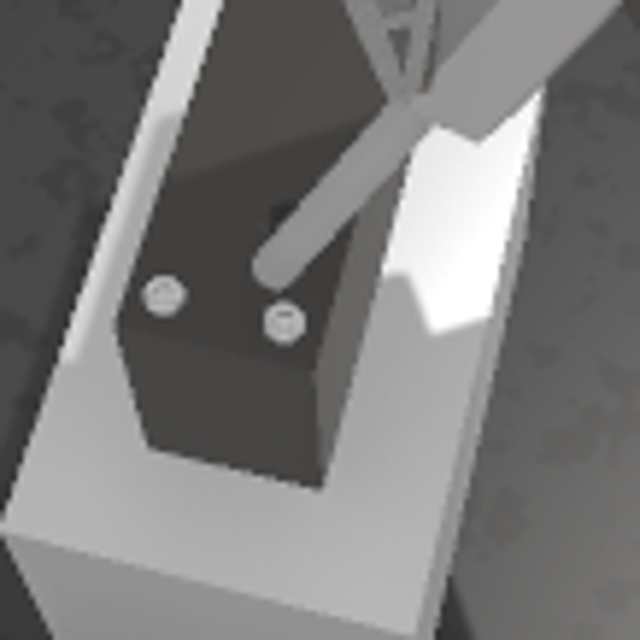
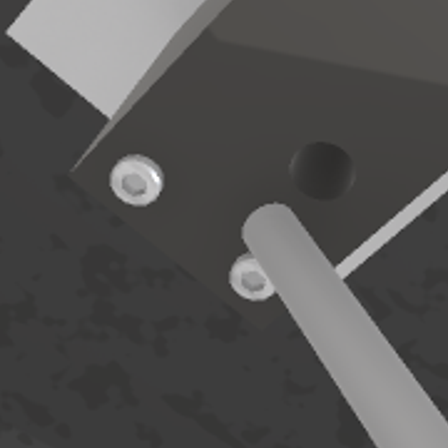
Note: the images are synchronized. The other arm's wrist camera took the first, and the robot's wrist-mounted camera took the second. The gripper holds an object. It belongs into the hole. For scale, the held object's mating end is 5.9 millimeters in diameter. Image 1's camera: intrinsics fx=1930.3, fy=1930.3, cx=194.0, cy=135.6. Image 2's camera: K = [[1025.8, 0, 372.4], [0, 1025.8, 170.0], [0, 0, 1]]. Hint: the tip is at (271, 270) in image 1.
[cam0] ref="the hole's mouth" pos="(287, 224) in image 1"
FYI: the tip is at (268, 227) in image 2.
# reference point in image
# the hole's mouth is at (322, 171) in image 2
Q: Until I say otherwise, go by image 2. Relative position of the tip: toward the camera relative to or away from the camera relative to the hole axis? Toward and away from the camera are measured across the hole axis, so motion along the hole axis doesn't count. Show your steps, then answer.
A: Image 2: tip at (268, 227), hole at (322, 171)
Image 1: tip at (271, 270), hole at (287, 224)
Let g be the gap along the axis, d the offset away from image 2's camera, and s the offset to the right in image 2
s ≈ -3.6 mm
In image 2 it looks 7.1 mm out along the axis: 0.48 g + 0.88 d + 0.03 s = 7.1
In image 1 it looks -6.0 mm out along the axis: 0.47 g - 0.87 d + 0.11 s = -6.0
Solving: g = 1.6 mm, d = 7.3 mm
Answer: away
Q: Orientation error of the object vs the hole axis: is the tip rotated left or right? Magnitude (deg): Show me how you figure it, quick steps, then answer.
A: Tip at (268, 227)
30 mm back along its center line: (404, 423)
If it were straight, that would be at (200, 420)
The difference has a component of 197.8 px right
At about 12.25 px/mm, that's 197.8 / 12.25 = 16.1 mm
Its rear end leans asin(16.1 / 30) = 32° that way, so its tip points left
Answer: 32° left
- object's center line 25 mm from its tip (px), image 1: (367, 163)
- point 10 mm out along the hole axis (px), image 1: (284, 188)
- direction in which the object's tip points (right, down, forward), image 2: [-0.45, -0.51, 0.73]
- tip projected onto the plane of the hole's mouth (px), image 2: (271, 218)
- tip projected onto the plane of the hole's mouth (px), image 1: (272, 276)
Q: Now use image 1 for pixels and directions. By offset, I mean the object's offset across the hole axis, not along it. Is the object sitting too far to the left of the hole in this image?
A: Yes
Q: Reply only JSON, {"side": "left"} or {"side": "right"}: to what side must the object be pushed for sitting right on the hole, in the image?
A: {"side": "right"}
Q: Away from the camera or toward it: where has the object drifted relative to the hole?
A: Toward it
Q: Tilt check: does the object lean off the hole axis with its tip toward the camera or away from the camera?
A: toward
